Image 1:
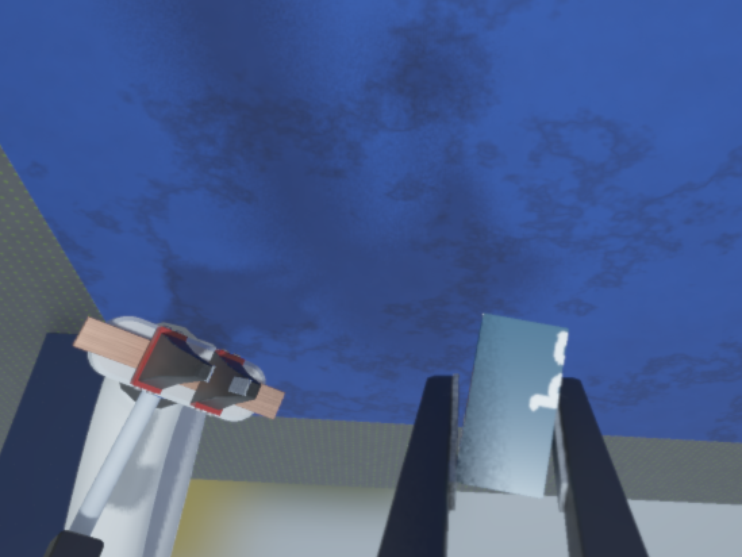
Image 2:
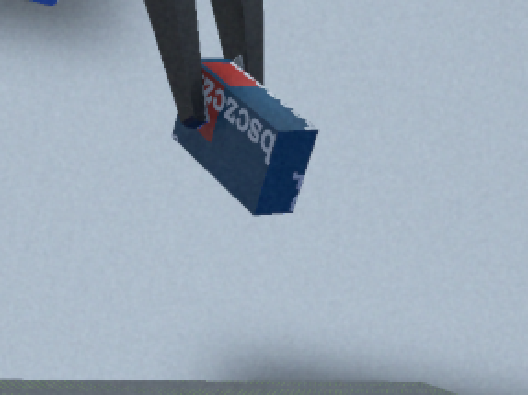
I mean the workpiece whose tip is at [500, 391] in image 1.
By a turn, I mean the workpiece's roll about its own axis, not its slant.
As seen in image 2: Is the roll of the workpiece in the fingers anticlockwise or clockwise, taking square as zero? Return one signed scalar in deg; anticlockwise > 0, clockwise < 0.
9

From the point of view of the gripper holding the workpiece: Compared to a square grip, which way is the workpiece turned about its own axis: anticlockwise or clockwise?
clockwise

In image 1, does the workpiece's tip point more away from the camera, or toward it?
away

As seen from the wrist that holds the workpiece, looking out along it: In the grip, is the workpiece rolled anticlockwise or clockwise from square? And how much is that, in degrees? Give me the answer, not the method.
clockwise, 9°

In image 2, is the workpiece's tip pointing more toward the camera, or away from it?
toward

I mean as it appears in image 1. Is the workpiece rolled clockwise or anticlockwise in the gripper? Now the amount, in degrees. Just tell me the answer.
clockwise, 9°
